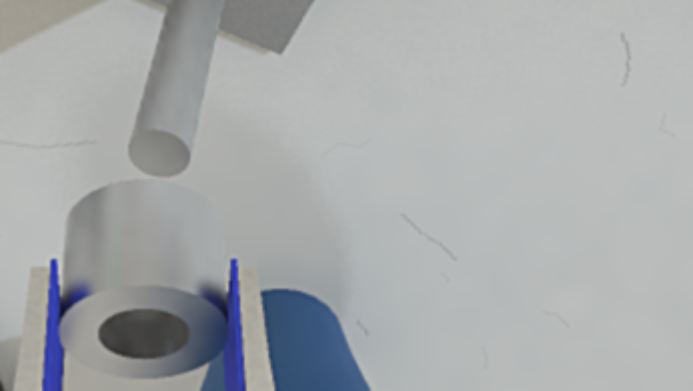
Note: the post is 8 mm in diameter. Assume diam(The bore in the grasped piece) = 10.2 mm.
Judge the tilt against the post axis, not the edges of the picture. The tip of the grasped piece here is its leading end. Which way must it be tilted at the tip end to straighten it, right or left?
right
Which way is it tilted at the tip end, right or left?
left
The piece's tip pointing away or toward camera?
toward
